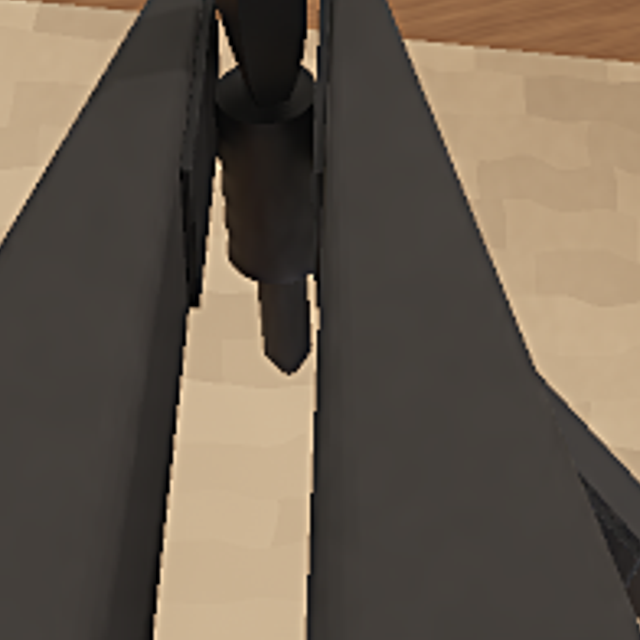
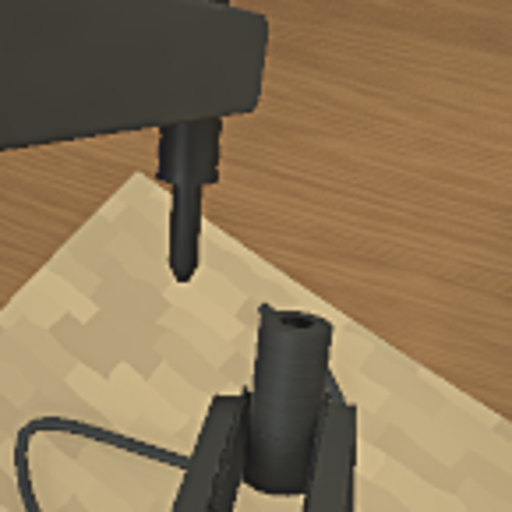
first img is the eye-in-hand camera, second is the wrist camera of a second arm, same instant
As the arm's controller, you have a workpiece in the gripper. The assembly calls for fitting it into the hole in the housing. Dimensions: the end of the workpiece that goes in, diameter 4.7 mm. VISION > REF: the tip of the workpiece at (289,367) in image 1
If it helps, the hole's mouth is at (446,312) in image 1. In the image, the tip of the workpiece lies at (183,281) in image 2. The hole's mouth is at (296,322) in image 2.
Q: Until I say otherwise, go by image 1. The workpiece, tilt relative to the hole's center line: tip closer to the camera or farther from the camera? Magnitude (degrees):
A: 3° farther
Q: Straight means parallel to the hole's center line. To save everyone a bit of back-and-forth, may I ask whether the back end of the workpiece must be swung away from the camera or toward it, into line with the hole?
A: Away
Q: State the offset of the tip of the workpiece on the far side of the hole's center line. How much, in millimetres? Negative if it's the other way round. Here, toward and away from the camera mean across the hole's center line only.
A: -10.0
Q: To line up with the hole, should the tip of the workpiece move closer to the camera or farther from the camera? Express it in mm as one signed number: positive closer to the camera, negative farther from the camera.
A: -10.0
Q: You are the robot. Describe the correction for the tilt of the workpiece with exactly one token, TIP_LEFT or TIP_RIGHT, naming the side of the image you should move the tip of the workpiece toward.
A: TIP_LEFT
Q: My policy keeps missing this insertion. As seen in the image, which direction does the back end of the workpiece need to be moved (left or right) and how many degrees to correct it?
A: Right, 2 degrees
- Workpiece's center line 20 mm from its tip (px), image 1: (276,211)
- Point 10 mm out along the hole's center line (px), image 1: (447,236)
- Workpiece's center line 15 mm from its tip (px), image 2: (187,184)
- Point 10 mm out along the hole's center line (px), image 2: (304,257)
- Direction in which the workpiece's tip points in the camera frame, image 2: [-0.09, 0.99, 0.09]
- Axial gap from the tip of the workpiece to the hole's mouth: 2.6 mm
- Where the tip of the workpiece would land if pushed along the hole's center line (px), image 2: (181,297)
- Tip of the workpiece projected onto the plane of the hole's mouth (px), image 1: (290,387)
